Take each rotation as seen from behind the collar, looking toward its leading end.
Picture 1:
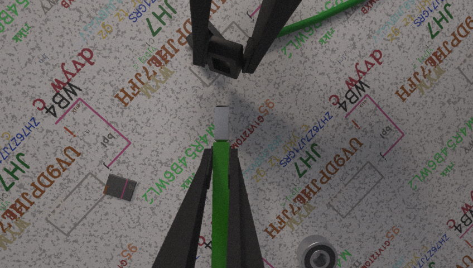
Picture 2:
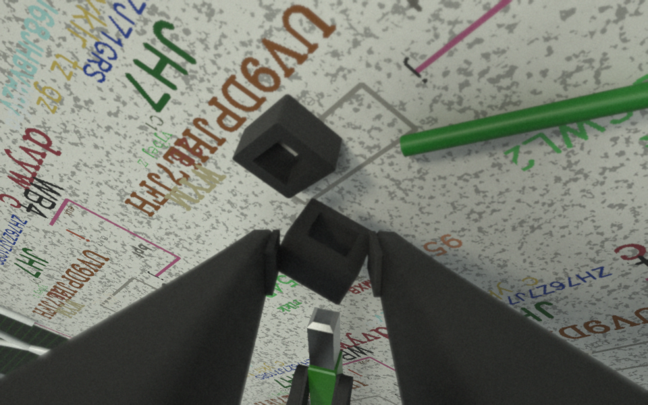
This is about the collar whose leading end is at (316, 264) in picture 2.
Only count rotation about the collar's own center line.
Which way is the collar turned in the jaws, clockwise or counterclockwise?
Clockwise
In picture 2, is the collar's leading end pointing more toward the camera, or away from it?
Away
